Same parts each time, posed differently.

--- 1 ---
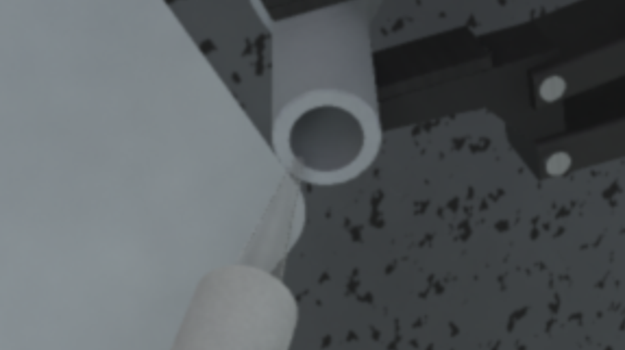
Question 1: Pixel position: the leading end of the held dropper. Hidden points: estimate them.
[298, 160]
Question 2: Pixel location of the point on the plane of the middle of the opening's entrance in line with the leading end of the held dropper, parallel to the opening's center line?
[298, 157]
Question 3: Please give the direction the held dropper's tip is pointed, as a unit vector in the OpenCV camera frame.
[0.21, -0.67, 0.71]
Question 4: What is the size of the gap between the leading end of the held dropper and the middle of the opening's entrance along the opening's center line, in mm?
1 mm

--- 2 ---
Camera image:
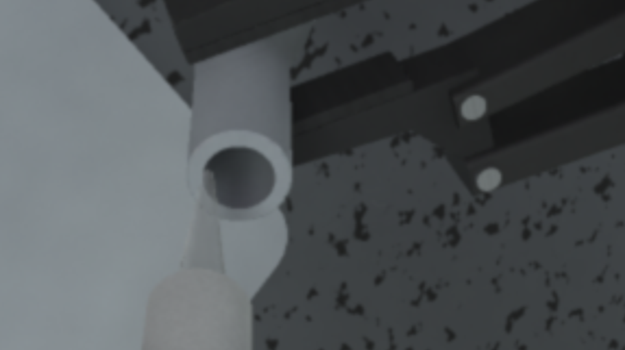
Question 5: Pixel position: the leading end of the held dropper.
[208, 174]
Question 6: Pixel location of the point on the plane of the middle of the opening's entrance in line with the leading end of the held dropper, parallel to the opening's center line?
[208, 168]
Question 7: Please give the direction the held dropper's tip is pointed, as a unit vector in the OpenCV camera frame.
[-0.01, -0.64, 0.76]
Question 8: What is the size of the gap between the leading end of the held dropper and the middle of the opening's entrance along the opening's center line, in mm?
2 mm

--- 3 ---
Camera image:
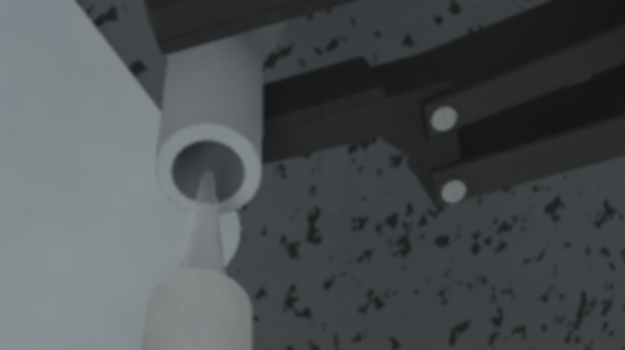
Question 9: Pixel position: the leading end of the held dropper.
[208, 174]
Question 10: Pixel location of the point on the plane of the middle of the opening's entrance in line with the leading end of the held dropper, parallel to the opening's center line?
[208, 172]
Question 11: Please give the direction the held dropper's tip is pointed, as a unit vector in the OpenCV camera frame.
[-0.01, -0.64, 0.76]
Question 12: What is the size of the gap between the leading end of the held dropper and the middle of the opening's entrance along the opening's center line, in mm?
1 mm

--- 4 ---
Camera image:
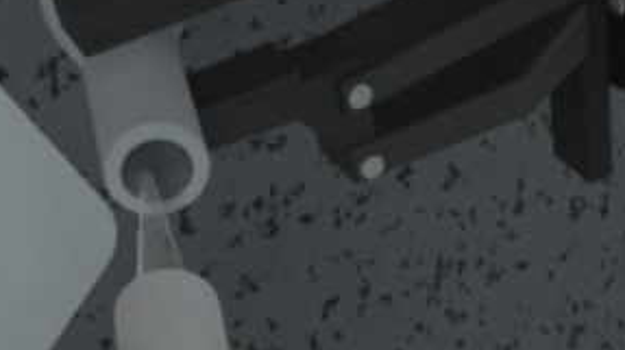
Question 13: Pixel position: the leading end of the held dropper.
[145, 174]
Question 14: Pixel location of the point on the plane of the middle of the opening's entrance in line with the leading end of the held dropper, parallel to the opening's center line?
[145, 173]
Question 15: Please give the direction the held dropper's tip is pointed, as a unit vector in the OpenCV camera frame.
[-0.16, -0.64, 0.75]
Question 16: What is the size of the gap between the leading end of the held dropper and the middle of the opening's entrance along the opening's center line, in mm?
0 mm

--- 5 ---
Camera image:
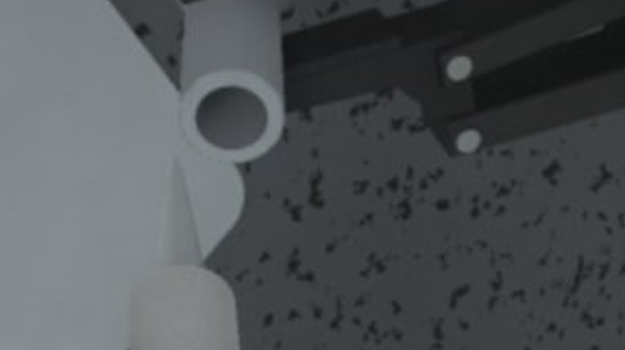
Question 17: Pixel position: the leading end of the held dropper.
[175, 160]
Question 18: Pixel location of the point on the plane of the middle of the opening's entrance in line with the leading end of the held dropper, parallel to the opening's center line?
[176, 135]
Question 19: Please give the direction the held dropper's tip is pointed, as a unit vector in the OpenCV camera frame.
[-0.09, -0.68, 0.73]
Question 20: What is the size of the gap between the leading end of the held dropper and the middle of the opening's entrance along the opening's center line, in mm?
7 mm

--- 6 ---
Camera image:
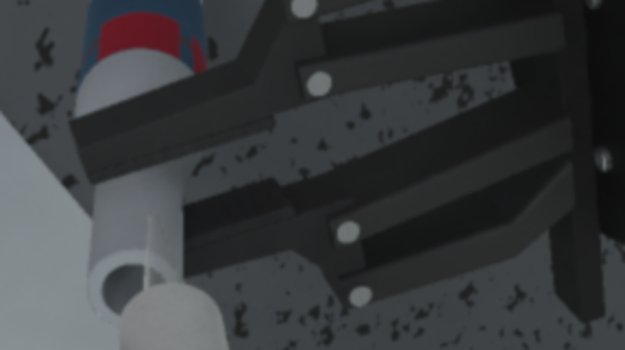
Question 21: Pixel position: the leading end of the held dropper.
[153, 218]
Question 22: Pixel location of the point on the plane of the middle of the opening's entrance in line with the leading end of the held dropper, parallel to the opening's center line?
[154, 186]
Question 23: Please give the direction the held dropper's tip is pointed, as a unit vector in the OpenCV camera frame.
[-0.15, -0.53, 0.84]
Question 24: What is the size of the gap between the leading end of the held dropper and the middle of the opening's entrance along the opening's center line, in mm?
10 mm
